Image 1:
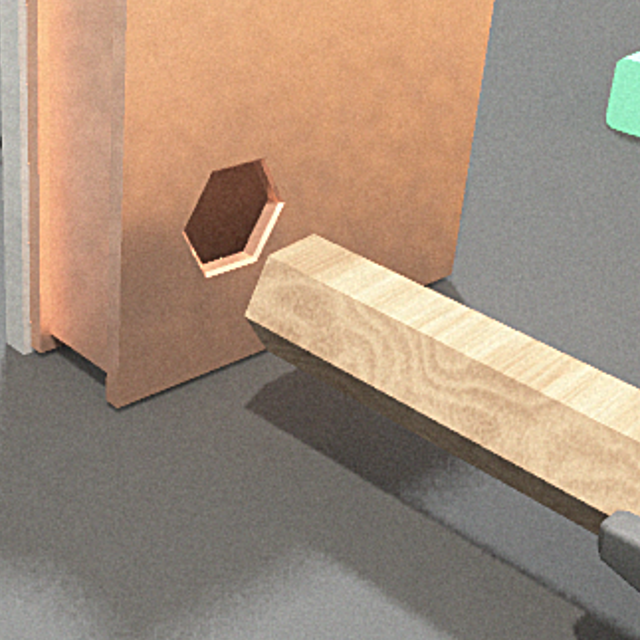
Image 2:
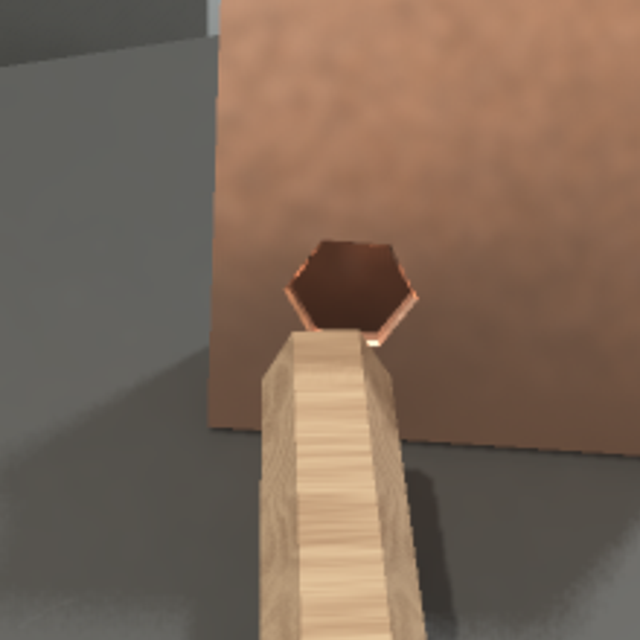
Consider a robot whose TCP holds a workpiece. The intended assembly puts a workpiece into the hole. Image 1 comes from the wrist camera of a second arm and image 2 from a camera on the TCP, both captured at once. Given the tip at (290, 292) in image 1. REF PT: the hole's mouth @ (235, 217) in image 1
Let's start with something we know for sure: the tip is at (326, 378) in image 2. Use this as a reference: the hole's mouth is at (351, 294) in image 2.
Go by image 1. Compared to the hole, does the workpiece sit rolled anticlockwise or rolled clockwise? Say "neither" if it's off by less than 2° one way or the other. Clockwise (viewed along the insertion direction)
Anticlockwise
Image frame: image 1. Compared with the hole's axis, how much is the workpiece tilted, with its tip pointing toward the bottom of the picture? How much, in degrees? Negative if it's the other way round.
2
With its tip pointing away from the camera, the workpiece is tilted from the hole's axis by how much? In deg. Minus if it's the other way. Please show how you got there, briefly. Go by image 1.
Tip at (290, 292)
50 mm back along its center line: (542, 423)
If it were straight, that would be at (532, 428)
The difference has a component of 6.4 px further from the camera
At about 3.06 px/mm, that's 6.4 / 3.06 = 2.1 mm
Its tail end leans asin(2.1 / 50) = 2° that way, so its tip points nearer to the camera
=> -2
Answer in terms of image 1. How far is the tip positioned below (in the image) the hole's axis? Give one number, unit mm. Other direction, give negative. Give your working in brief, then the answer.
Tip at (290, 292), hole at (235, 217)
Gap along the axis ≈ 18.3 mm
Pushed straight in, it lands at (217, 251)
Its miss has a component of 38.2 px toward the bottom of the picture
Scale that way ≈ 5.81 px/mm
Offset = 38.2 / 5.81 = 6.6 mm
=> 6.6
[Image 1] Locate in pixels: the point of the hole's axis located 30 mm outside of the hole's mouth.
(360, 284)
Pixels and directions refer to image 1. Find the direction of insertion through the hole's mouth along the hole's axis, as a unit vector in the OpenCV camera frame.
[-0.74, -0.38, 0.55]
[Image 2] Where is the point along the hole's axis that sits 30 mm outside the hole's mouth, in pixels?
(351, 391)
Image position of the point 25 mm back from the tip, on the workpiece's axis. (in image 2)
(332, 472)
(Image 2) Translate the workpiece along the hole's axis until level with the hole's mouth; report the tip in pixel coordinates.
(327, 320)
